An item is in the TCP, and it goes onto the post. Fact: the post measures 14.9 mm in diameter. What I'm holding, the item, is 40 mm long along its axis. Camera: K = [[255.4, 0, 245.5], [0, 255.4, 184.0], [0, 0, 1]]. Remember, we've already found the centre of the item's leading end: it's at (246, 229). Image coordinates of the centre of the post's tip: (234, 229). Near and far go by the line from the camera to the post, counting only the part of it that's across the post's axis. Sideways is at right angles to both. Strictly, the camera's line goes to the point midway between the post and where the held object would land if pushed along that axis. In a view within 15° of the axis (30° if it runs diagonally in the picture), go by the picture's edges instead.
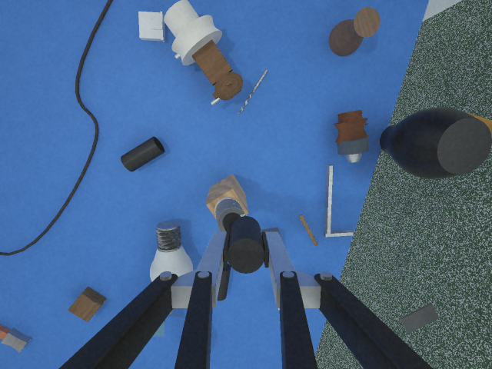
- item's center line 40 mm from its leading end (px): (246, 255)
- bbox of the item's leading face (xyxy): [231, 216, 260, 243]
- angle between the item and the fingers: 0 degrees
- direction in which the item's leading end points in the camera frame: [0.00, -0.17, 0.99]
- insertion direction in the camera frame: [-0.16, -0.16, 0.97]
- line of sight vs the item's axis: 20 degrees
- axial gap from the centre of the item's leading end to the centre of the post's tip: 2.2 mm
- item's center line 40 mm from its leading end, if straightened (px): (258, 255)
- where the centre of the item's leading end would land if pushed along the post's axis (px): (245, 228)
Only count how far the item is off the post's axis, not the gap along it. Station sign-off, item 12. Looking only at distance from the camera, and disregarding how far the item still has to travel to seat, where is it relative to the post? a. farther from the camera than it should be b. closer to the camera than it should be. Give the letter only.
a
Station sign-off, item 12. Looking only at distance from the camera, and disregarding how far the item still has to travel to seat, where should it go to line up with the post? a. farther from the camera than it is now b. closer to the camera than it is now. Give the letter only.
b
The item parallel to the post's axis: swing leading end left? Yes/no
yes
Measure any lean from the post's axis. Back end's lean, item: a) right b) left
b
